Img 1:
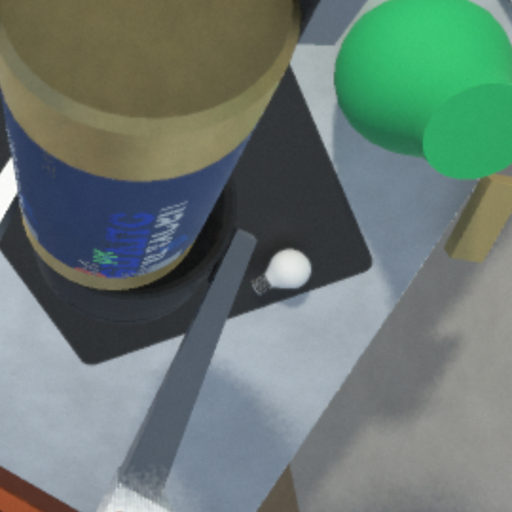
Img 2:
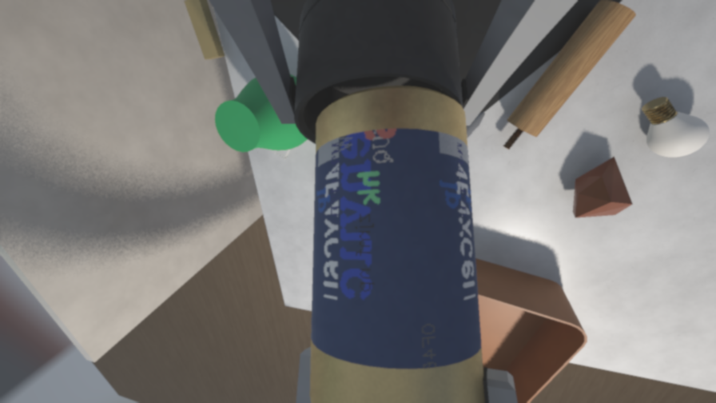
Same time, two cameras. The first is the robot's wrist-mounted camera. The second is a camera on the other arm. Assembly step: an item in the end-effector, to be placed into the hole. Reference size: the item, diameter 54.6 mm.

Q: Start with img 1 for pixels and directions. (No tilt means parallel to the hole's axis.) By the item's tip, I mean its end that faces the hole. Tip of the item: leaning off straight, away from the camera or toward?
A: Toward
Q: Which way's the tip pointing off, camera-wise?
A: Toward the camera.
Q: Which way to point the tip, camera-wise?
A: Away from the camera.
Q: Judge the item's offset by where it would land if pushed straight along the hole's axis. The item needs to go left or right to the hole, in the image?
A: Right
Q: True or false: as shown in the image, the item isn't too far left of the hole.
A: False
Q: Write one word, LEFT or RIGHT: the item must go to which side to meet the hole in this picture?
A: RIGHT
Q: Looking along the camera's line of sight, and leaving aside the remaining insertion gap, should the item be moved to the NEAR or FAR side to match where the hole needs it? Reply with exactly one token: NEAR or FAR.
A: FAR
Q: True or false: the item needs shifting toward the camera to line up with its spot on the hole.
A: False
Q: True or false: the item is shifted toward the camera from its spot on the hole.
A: True
